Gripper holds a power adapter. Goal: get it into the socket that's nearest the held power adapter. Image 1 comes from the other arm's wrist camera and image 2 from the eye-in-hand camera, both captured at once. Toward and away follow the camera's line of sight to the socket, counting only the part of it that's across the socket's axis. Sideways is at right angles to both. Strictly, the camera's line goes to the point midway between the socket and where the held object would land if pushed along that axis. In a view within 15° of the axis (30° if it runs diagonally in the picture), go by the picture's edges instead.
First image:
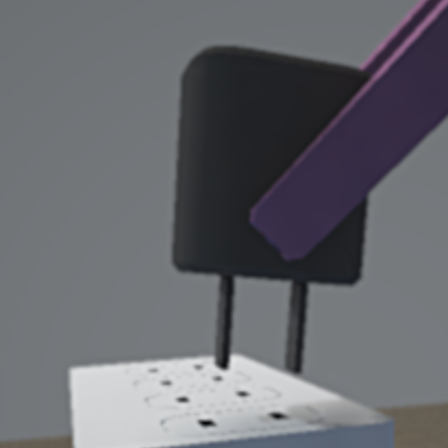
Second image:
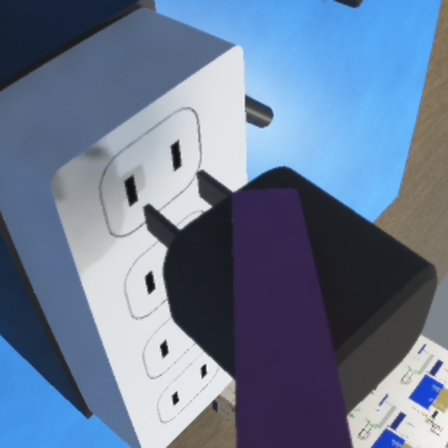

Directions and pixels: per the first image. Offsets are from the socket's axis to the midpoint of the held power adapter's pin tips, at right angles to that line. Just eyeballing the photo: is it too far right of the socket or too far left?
It's too far right.
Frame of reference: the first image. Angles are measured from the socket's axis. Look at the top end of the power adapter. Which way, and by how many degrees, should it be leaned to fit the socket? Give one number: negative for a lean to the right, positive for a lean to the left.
+8°
